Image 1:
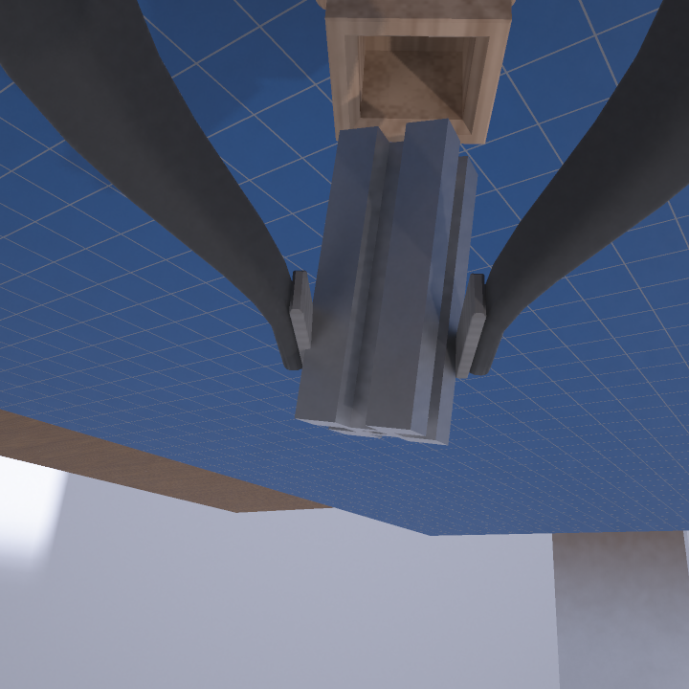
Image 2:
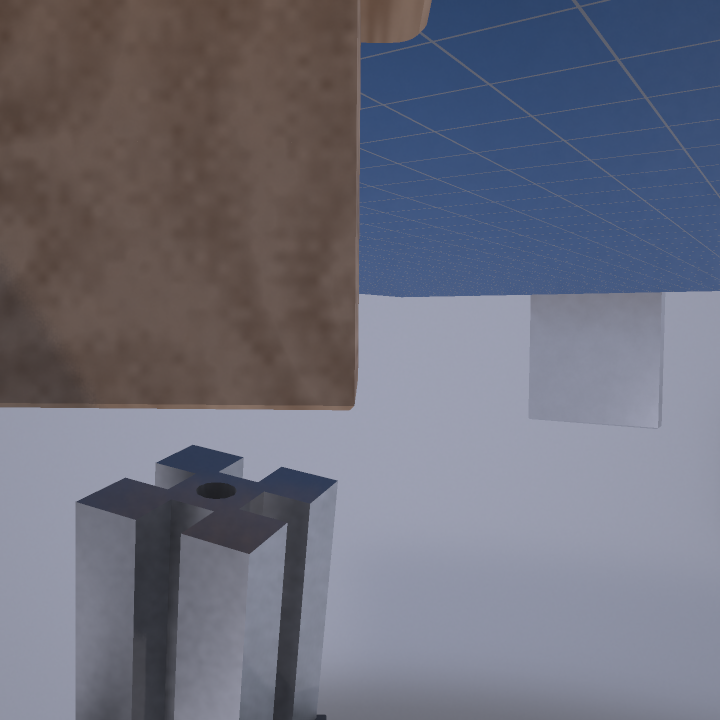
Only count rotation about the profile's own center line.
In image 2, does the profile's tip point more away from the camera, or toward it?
Toward
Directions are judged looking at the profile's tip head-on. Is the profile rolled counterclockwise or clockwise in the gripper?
Clockwise
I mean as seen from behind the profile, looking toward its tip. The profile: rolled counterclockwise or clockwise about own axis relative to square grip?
Counterclockwise
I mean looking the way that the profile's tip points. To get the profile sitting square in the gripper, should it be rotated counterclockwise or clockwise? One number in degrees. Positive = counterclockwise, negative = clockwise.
-21.7
